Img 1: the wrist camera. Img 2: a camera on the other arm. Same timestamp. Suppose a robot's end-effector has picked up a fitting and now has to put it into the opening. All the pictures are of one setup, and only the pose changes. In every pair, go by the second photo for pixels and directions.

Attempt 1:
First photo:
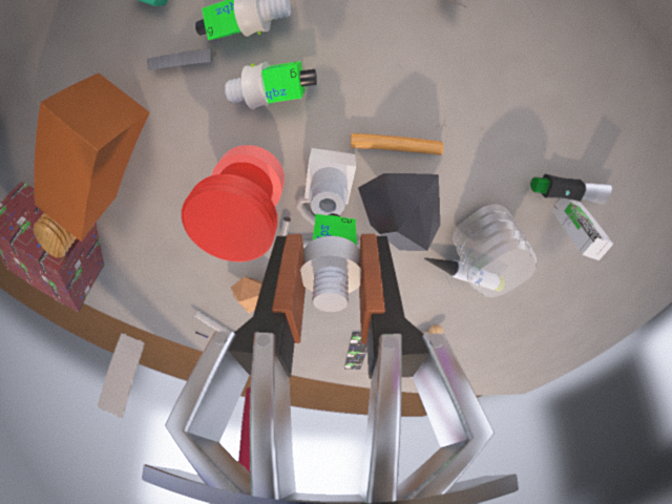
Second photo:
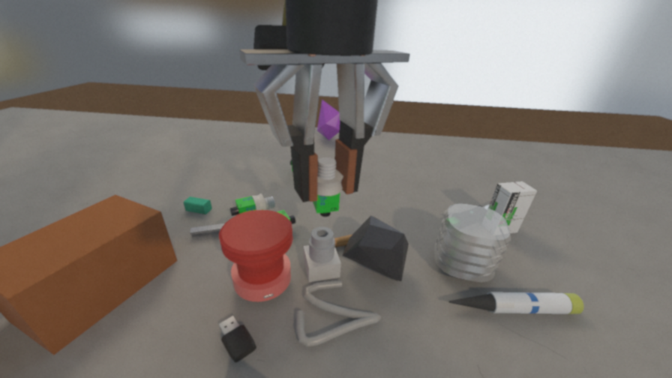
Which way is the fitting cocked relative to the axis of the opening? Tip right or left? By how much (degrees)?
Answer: 0°
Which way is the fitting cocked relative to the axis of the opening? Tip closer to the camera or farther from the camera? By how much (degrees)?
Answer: 0°
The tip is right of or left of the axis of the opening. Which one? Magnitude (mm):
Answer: Right, 2.3 mm
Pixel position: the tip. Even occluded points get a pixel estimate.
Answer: (325,214)

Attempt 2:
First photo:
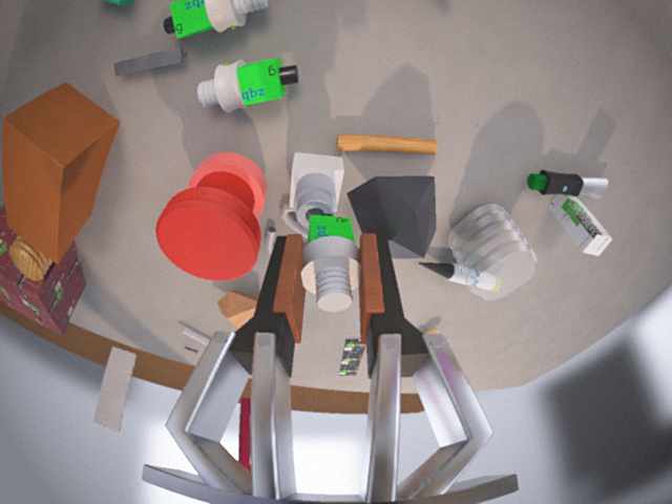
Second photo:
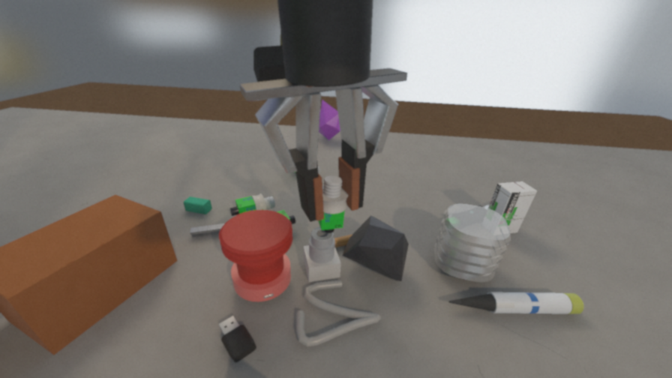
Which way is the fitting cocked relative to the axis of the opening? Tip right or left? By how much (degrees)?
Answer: Left, 2°
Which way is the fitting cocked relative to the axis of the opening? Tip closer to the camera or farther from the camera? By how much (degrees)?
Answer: Closer, 1°
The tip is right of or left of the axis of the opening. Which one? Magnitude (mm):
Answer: Right, 6.1 mm
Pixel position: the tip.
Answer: (329,230)

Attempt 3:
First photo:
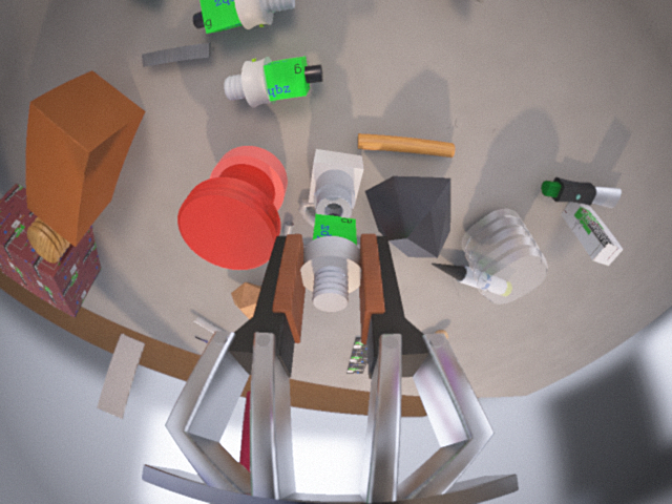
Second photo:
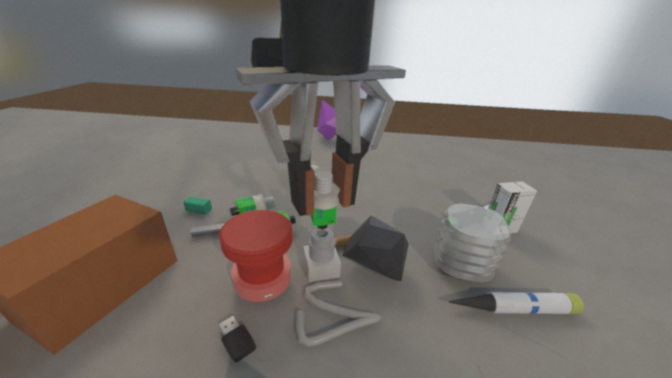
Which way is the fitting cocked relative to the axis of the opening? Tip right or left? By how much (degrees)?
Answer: 0°
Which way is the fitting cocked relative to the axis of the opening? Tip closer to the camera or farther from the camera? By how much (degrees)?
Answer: 0°
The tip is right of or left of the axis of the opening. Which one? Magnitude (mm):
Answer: 0.0 mm
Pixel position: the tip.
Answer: (322,226)

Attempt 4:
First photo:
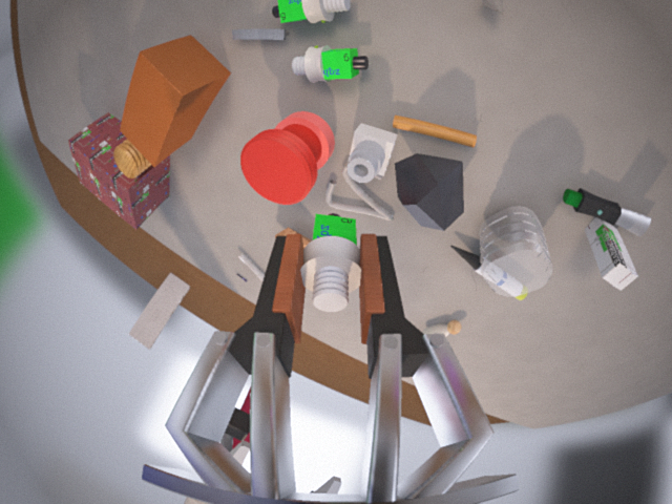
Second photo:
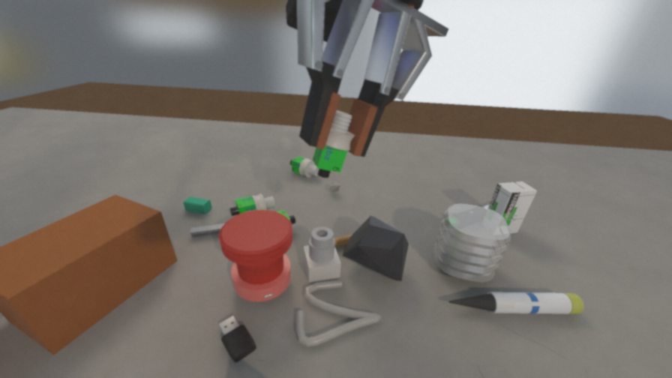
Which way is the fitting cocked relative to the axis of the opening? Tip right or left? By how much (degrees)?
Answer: Left, 16°
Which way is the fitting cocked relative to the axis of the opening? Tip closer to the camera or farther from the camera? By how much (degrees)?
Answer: Closer, 10°
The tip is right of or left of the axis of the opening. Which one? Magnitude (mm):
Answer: Left, 0.5 mm
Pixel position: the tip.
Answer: (322,175)

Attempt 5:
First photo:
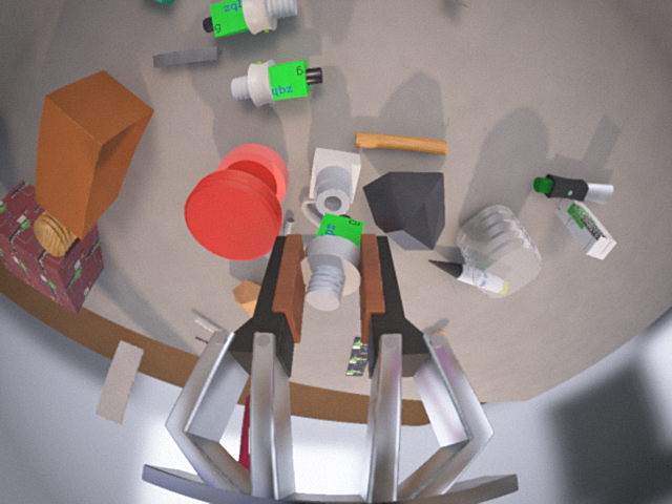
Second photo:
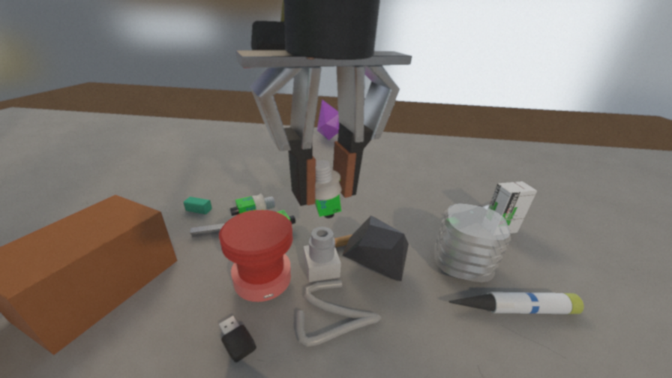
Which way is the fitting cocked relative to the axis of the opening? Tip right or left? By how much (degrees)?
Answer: Right, 9°
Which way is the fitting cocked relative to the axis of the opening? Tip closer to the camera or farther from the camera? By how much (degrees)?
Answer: Farther, 5°
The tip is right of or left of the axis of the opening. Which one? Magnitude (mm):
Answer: Right, 5.7 mm
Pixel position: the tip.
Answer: (329,215)

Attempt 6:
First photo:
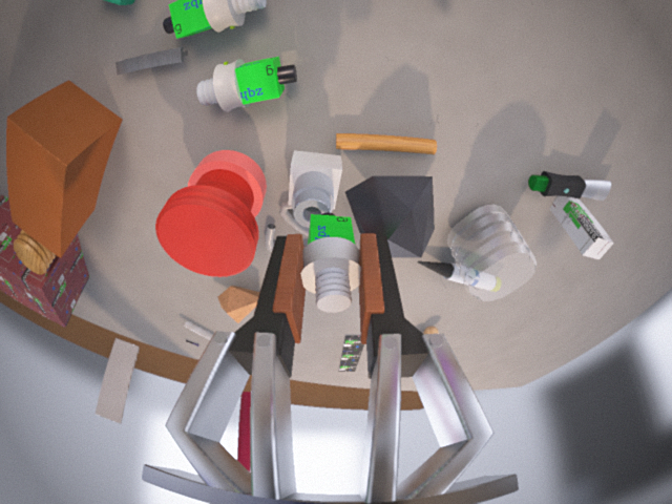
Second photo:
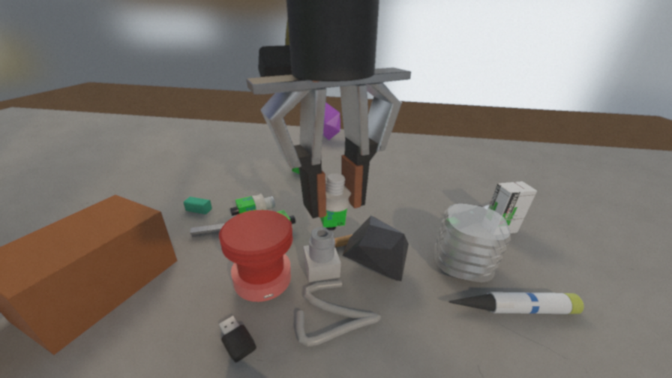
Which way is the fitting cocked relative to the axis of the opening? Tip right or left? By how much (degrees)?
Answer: Left, 3°
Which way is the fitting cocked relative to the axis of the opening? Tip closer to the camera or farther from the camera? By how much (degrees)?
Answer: 0°
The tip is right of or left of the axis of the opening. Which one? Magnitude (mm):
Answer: Right, 7.7 mm
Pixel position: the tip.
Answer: (330,227)
